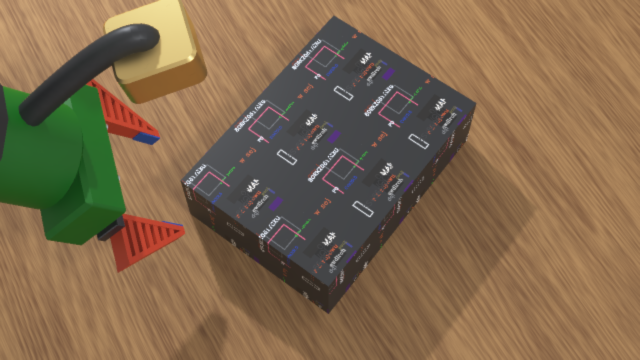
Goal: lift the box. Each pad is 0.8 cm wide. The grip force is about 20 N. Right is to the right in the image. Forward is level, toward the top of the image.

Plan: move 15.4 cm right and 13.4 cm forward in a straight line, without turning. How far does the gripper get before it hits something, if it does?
All the way
